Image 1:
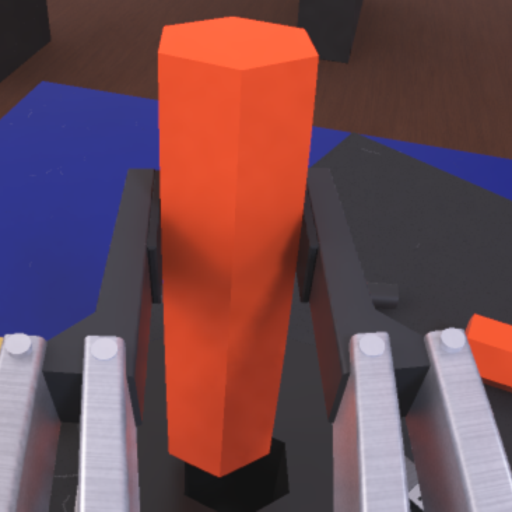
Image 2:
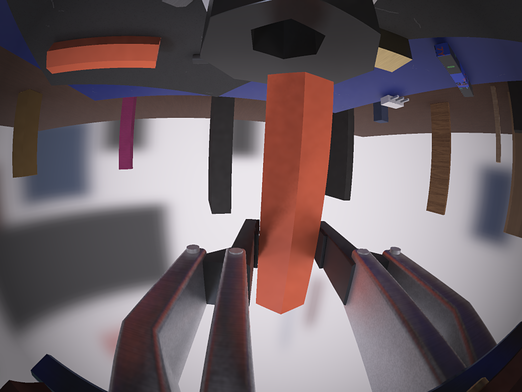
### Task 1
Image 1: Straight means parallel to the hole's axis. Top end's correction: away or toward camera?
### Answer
toward
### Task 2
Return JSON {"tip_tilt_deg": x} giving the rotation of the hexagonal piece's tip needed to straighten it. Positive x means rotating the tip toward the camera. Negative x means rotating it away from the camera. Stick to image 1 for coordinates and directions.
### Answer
{"tip_tilt_deg": -7}
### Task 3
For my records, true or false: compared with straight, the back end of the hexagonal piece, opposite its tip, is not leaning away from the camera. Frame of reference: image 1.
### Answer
False
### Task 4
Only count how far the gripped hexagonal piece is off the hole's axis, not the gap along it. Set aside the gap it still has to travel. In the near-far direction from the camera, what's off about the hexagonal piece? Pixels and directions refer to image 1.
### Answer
It's too far from the camera.
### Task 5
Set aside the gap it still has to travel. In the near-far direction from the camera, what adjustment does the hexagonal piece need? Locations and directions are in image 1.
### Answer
Move it nearer the camera.
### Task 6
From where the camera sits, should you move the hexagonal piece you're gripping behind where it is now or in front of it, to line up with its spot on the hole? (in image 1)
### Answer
In front
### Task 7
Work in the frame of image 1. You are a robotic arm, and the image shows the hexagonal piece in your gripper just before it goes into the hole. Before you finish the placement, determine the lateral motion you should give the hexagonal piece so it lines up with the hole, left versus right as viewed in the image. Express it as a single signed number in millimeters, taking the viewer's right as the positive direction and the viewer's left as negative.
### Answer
+6.6 mm
